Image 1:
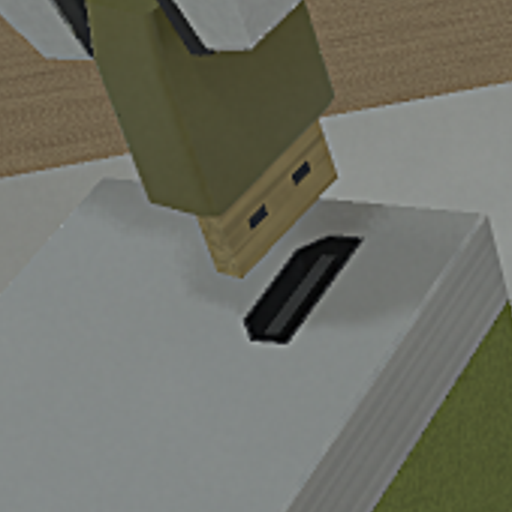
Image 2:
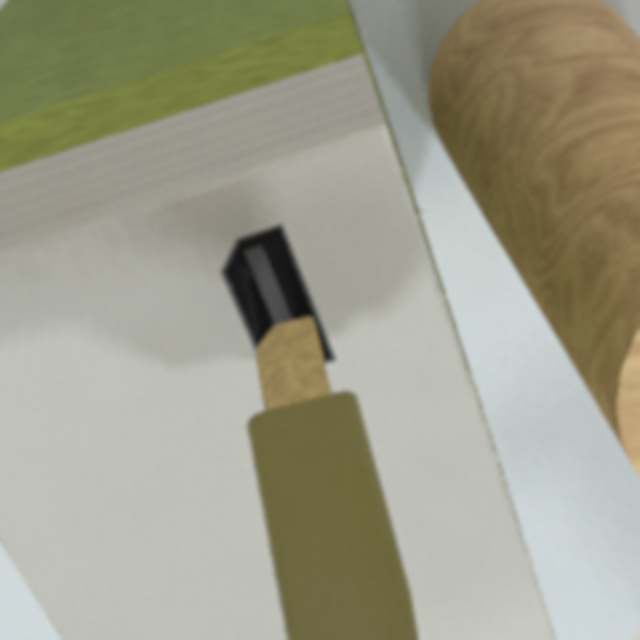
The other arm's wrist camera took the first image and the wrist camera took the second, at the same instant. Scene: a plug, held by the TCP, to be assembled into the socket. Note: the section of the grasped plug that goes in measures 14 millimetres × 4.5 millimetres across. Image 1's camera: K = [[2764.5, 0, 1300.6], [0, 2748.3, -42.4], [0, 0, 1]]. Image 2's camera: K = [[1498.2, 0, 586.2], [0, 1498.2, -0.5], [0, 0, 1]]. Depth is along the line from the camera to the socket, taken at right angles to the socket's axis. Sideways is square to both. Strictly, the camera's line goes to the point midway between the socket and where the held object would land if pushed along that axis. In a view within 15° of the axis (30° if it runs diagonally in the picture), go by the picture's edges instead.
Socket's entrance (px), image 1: (298, 287)
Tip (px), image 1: (271, 223)
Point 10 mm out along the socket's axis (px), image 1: (272, 203)
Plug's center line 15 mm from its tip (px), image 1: (227, 99)
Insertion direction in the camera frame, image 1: [0.04, 0.83, 0.55]
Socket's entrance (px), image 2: (275, 306)
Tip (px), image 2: (291, 387)
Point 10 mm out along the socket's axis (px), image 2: (291, 393)
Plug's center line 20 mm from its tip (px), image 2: (343, 613)
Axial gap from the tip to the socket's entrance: 8.4 mm
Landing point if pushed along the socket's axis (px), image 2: (278, 314)
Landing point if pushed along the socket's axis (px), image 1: (293, 293)

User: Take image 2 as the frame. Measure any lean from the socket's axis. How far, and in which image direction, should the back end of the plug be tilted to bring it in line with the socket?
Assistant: 2° to the left

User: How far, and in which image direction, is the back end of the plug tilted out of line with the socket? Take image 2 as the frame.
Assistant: 2° to the right

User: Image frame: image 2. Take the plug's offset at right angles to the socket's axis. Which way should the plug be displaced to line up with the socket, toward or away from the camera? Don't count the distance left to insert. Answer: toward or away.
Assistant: toward

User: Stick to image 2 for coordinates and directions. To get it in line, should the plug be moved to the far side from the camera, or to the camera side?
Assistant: To the camera side, 0.9 mm.

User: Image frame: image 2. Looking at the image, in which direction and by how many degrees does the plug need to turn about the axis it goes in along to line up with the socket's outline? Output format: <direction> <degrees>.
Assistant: counterclockwise 10

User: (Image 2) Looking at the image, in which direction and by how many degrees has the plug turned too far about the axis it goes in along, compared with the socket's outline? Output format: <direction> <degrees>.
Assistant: clockwise 10

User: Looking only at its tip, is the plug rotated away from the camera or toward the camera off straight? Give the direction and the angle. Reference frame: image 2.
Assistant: Toward the camera, 4°

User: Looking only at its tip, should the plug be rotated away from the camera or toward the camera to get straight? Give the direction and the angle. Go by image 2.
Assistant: Away from the camera, 4°

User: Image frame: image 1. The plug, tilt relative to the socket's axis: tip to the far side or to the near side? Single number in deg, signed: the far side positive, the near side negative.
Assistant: 4

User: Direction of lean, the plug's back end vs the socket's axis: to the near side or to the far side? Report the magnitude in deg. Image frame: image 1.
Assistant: Near side, 4°
